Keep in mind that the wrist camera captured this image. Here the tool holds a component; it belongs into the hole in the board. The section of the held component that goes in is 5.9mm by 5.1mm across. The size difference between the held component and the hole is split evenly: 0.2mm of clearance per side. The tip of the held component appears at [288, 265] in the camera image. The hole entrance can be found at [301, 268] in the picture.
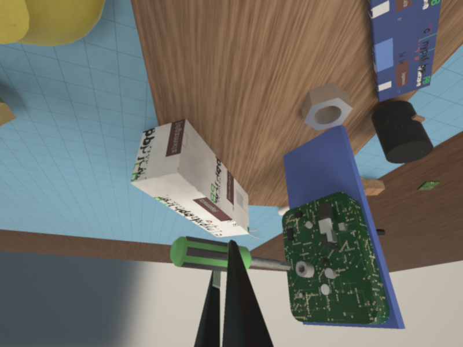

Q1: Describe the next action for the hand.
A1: Swing the component's rear end 6.9° to the near side, pivoting on its tip. Turn it 13.1° clockwise, as seen from its rear end. Shift the component 0.5 cm to the far side. Then push it straight in.
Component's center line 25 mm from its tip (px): [259, 261]
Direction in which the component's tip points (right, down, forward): [0.86, 0.27, 0.43]
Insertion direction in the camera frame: [0.79, 0.32, 0.52]
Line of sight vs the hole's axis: 38.0°
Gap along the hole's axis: 2.0 cm
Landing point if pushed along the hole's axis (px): [306, 269]
